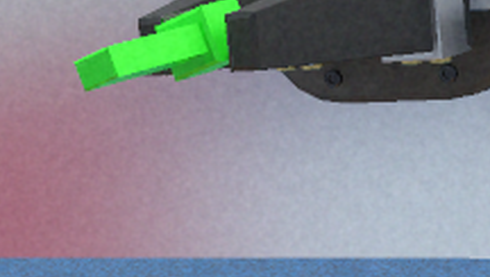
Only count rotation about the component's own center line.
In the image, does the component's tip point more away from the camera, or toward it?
Toward

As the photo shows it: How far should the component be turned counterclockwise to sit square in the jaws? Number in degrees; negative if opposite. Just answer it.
-18
